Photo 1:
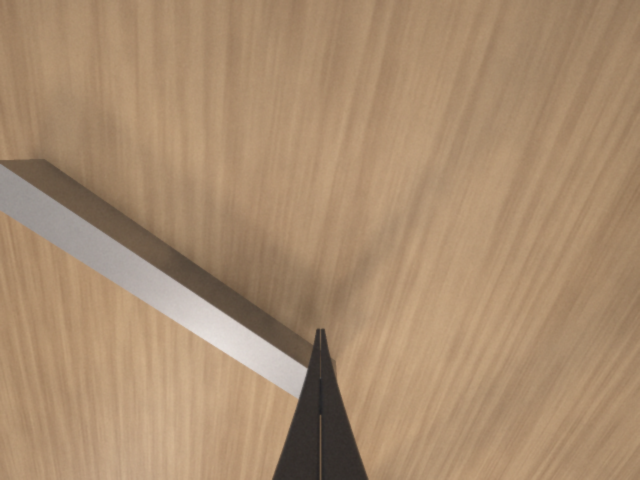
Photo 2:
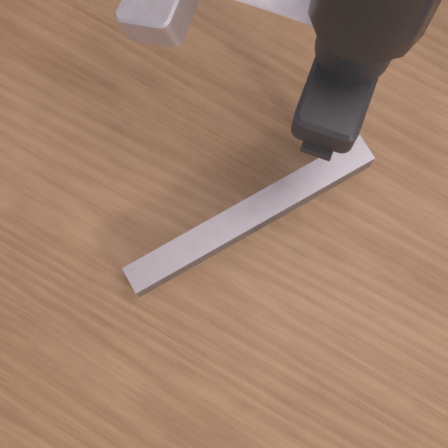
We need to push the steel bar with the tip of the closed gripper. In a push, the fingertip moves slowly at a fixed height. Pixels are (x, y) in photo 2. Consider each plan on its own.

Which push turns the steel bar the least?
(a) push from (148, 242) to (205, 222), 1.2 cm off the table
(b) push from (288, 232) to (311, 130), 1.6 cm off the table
(a)

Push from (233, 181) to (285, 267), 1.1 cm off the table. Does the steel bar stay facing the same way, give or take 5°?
No.

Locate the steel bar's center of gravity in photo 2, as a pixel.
(250, 215)

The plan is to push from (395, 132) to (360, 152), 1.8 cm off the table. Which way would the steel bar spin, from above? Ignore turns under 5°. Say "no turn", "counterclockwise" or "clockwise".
no turn

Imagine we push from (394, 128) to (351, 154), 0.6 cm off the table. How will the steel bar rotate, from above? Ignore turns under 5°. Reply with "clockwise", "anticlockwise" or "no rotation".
no rotation

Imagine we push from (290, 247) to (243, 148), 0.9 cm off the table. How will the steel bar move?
It slides, and turns counterclockwise by about 35° (seen from above).
